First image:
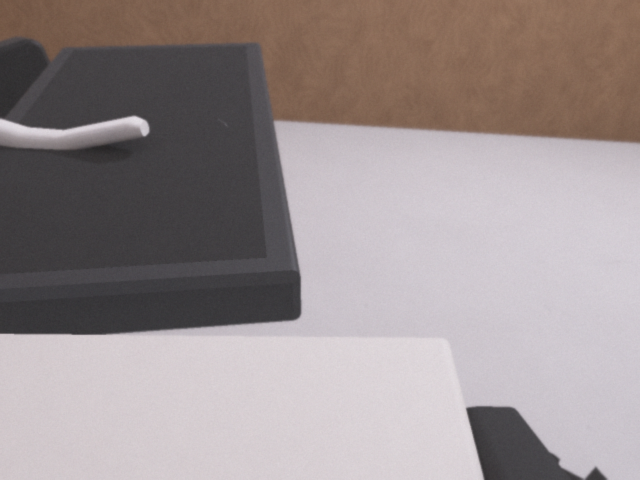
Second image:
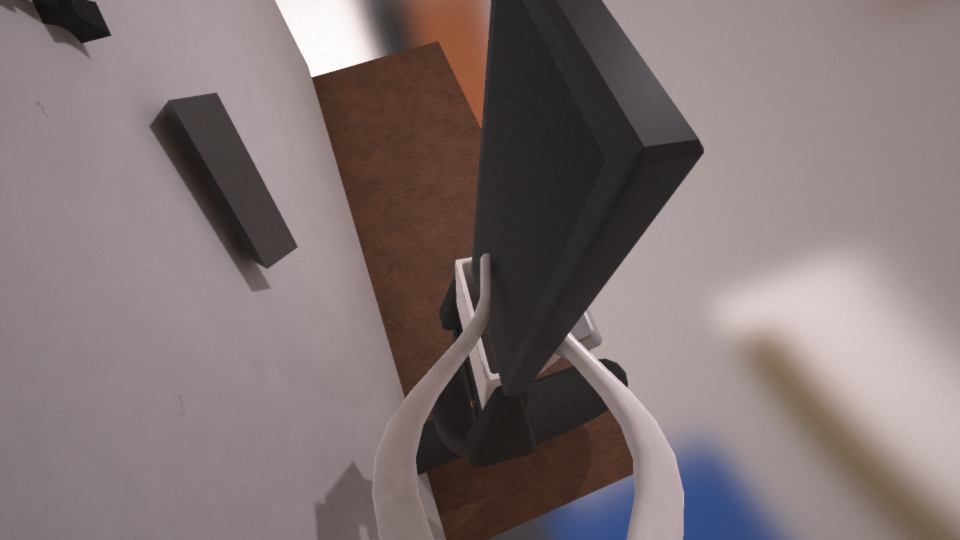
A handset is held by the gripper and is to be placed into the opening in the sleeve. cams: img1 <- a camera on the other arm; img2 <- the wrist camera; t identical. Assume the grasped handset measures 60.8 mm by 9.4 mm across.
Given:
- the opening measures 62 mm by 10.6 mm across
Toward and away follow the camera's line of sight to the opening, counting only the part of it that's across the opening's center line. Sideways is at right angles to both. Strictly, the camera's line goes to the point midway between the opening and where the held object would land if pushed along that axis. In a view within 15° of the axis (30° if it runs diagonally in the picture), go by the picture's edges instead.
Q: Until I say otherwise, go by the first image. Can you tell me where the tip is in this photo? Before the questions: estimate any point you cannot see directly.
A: x=88, y=316

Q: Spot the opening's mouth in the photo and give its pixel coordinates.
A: x=172, y=383

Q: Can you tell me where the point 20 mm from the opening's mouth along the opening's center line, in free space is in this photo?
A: x=199, y=289

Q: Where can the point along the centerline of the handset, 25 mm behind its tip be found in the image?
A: x=114, y=226

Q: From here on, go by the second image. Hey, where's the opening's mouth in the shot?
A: x=485, y=311

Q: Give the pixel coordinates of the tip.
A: x=496, y=324

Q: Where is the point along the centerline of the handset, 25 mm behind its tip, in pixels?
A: x=502, y=300

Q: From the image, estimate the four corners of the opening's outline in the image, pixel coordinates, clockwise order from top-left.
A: x=461, y=263, x=480, y=259, x=514, y=368, x=491, y=374

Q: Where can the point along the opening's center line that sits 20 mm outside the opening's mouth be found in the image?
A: x=487, y=288

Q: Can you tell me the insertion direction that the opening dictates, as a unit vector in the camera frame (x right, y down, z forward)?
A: [-0.03, 0.59, 0.81]

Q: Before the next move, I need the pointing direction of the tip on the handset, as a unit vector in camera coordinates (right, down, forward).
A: [-0.06, 0.49, 0.87]

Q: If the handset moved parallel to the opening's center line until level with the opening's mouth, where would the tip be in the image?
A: x=494, y=337

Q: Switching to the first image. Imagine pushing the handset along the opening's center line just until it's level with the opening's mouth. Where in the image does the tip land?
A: x=57, y=377

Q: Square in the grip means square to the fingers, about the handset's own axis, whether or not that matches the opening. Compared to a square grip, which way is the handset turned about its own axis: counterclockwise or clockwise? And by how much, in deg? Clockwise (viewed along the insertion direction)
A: 13° counterclockwise

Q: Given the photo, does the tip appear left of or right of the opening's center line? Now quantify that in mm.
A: 13.4 mm left

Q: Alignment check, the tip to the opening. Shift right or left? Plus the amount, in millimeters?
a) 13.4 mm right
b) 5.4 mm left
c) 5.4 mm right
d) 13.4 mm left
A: a

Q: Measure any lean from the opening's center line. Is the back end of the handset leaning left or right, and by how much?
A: Left, 7°

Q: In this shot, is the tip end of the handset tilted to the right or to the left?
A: It's tilted to the right.

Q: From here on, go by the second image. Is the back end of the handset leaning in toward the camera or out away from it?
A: toward

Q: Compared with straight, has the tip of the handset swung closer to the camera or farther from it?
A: farther

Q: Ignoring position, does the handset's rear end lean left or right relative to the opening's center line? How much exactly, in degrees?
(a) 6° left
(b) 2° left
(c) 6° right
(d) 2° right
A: d
